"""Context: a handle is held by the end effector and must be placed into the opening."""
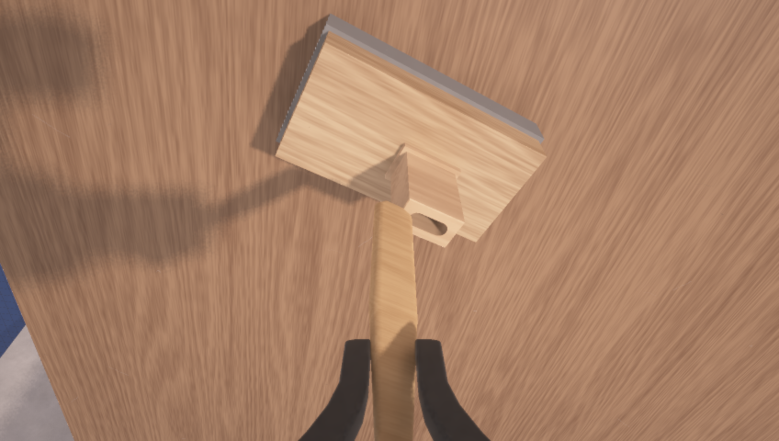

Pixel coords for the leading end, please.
(393, 207)
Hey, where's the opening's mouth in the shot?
(427, 224)
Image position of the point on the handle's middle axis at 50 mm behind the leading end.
(393, 299)
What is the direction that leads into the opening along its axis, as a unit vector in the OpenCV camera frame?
[0.00, -0.61, 0.79]
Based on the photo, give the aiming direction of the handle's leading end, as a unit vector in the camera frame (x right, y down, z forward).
[0.01, -0.57, 0.82]
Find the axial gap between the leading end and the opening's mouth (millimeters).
0.3 mm
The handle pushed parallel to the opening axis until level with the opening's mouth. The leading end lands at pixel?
(393, 206)
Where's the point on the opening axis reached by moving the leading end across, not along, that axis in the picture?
(428, 225)
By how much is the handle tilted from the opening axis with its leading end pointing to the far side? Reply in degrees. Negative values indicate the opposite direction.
3
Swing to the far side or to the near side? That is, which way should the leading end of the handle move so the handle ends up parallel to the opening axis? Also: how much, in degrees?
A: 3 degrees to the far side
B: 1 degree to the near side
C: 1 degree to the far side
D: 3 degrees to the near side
D
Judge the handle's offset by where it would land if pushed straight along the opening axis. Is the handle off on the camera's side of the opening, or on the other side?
the camera's side
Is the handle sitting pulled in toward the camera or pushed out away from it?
Pulled in toward the camera, 9.6 mm.
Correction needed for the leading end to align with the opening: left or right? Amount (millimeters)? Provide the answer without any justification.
right, 13.1 mm
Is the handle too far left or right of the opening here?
left
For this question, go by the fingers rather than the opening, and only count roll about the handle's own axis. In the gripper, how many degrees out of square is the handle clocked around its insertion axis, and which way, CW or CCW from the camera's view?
28° CW
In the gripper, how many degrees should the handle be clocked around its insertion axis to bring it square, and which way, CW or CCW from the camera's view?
28° CCW
